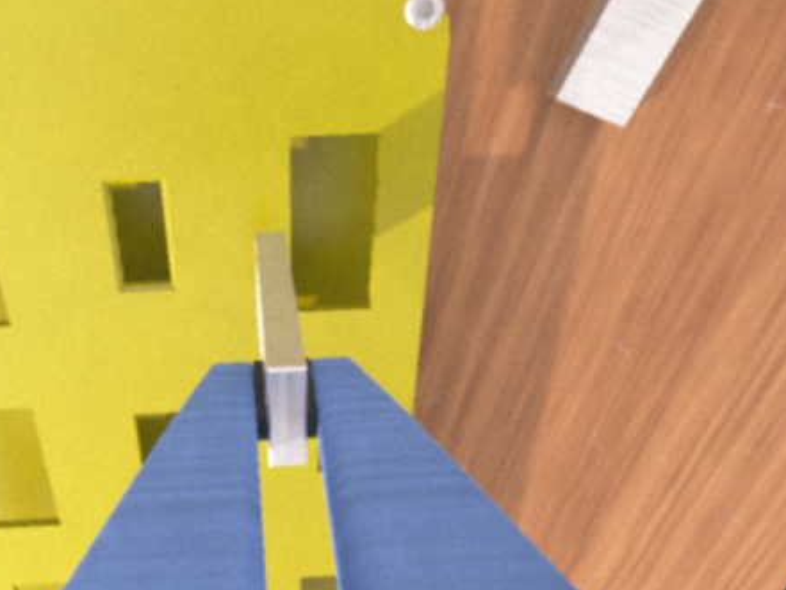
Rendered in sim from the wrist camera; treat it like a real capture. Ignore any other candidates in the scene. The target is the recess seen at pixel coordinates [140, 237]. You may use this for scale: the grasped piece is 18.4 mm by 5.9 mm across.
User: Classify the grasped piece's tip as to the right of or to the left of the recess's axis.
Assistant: right
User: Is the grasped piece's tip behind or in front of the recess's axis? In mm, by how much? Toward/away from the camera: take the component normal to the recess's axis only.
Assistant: behind, 2.2 mm
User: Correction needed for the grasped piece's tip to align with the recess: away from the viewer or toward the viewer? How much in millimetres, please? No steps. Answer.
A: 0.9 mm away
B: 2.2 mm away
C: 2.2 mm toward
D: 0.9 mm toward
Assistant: C
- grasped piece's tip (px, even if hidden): (270, 272)
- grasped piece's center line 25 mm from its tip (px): (277, 331)
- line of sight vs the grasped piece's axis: 25.4°
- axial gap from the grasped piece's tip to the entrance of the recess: 8.7 mm
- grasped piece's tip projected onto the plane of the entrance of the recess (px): (268, 255)
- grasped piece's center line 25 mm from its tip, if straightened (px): (277, 331)
